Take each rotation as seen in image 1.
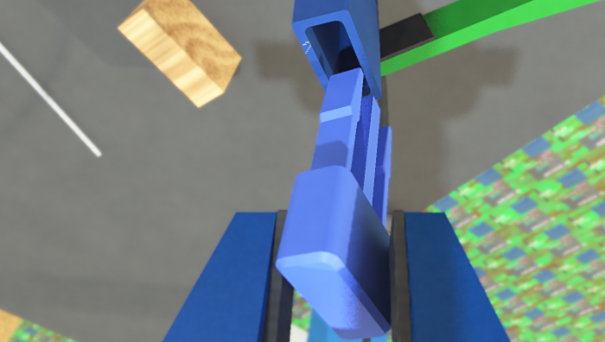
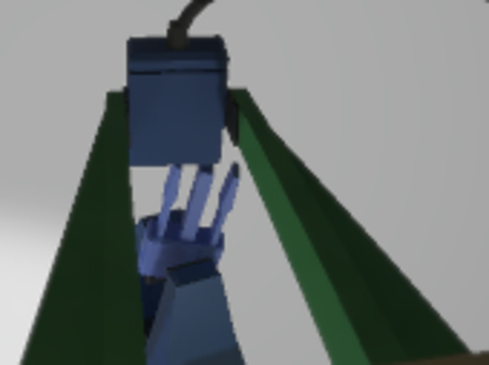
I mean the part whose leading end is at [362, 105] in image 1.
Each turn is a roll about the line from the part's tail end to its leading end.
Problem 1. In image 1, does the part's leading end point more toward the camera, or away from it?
Away

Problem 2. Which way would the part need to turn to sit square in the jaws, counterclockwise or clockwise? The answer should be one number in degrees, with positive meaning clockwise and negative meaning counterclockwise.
23
